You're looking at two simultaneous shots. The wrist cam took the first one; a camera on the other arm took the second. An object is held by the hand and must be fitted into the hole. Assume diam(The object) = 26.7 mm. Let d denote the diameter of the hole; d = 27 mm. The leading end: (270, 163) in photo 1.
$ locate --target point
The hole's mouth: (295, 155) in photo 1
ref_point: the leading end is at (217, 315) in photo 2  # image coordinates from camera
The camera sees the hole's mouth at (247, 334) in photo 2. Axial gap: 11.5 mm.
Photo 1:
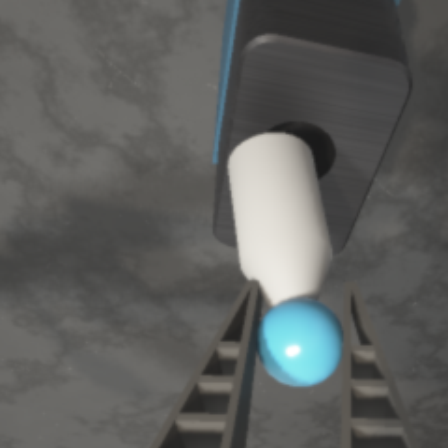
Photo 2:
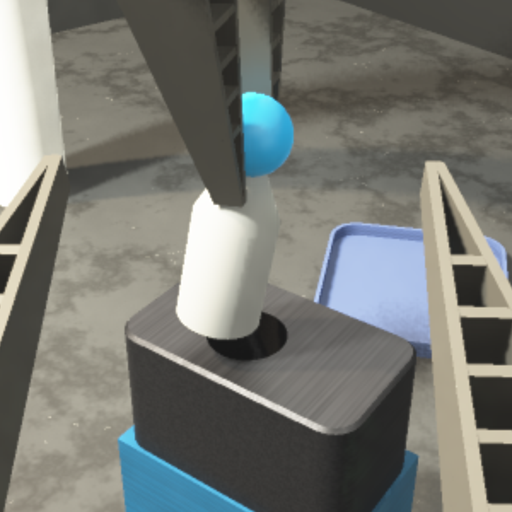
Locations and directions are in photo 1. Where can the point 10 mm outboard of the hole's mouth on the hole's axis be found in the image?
(296, 175)
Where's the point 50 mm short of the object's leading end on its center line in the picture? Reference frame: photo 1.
(293, 301)
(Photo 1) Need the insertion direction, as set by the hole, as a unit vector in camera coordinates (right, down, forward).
[-0.04, -0.83, 0.56]
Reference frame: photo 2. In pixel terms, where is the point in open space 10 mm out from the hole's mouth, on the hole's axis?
(246, 309)
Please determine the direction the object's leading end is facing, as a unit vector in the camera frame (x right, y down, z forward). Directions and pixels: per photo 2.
[-0.18, 0.87, 0.46]
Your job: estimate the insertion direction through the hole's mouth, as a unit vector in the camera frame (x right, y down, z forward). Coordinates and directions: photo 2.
[0.00, 0.86, 0.52]
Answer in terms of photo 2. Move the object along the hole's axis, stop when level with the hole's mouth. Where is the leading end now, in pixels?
(218, 343)
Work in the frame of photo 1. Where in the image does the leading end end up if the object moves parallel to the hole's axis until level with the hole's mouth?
(270, 139)
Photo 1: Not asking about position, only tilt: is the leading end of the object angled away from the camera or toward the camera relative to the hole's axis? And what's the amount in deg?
toward, 8°
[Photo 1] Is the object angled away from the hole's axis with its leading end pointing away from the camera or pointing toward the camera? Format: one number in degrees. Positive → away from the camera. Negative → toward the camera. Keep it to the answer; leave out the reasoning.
-8
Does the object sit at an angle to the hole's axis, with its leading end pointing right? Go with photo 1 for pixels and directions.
no
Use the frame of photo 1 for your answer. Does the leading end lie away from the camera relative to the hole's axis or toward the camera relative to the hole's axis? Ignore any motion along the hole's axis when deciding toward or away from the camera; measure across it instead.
toward
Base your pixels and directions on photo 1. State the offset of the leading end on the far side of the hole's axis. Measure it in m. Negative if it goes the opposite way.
-0.0066
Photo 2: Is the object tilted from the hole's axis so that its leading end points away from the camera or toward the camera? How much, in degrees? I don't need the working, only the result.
toward, 3°
